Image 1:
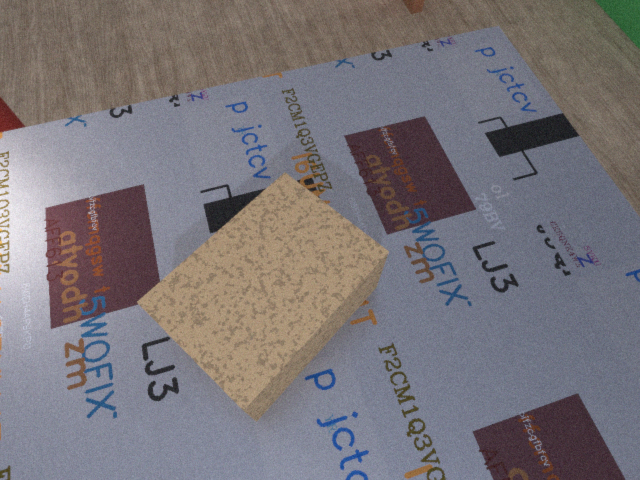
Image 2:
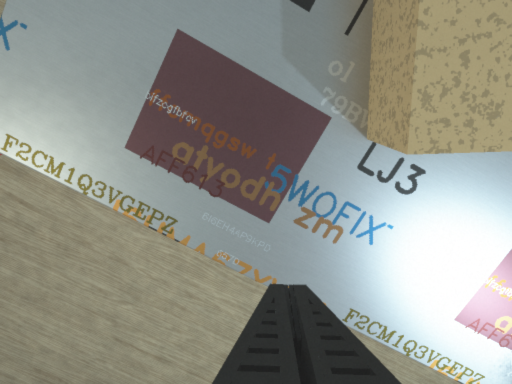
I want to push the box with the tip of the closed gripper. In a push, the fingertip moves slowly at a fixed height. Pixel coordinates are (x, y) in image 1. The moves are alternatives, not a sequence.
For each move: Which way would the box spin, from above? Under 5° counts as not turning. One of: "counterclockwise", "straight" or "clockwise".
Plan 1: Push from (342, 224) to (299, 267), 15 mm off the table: straight
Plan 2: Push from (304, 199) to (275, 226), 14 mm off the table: counterclockwise
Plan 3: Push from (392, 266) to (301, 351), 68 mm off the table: straight
